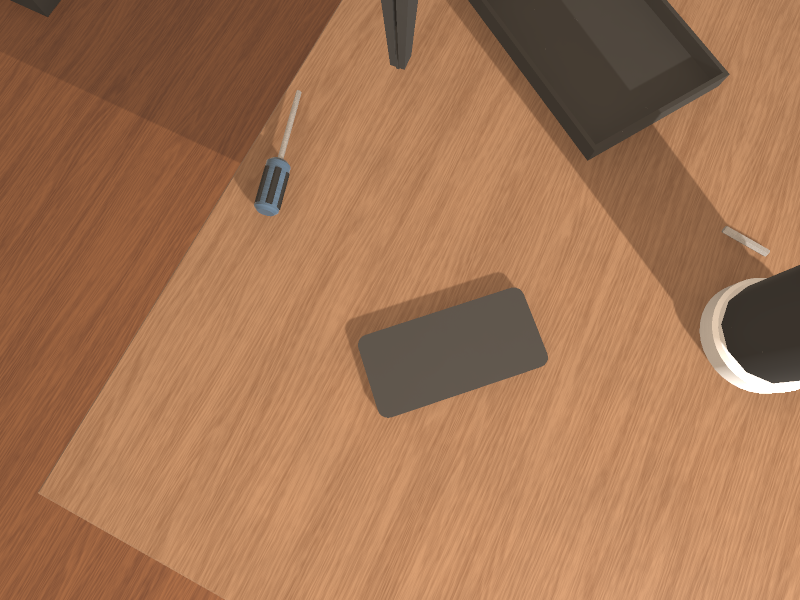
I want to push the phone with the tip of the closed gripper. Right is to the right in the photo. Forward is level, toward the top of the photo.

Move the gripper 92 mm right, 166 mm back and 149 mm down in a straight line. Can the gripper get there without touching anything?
No.
